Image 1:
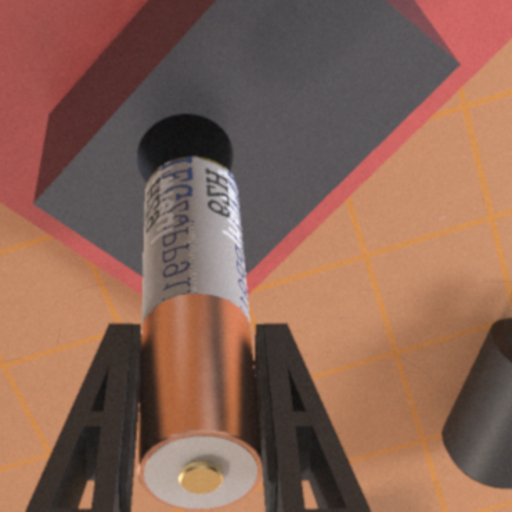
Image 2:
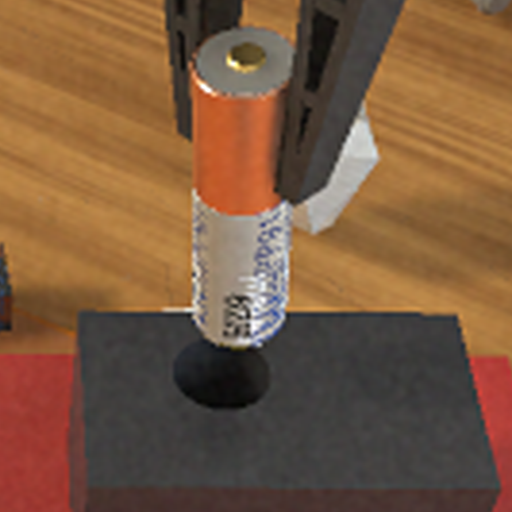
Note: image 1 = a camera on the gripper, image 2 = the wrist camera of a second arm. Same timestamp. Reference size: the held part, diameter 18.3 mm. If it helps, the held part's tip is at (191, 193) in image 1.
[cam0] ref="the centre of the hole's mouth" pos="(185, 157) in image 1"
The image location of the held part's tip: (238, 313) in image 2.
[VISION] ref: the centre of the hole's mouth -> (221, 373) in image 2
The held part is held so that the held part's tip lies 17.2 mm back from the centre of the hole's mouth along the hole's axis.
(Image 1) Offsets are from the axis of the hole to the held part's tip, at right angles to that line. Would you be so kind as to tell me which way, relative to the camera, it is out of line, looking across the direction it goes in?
Toward the camera
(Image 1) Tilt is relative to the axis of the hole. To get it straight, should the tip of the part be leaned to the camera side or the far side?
Lean it 8° to the far side.
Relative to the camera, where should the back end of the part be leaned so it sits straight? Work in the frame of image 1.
Toward the camera
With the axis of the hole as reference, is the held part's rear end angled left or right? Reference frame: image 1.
Left
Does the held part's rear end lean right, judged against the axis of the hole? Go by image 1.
No
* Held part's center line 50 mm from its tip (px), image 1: (198, 392)
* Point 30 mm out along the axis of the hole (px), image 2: (241, 268)
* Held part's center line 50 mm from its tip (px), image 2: (244, 127)
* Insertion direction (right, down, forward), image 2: [-0.01, 0.61, 0.79]
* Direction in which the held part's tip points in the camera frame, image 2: [0.12, 0.55, 0.83]
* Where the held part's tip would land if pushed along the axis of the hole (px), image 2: (227, 372)
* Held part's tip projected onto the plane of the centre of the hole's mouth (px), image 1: (187, 151)
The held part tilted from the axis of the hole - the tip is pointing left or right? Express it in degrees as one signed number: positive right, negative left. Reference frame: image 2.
6
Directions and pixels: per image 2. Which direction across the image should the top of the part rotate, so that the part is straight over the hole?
Right
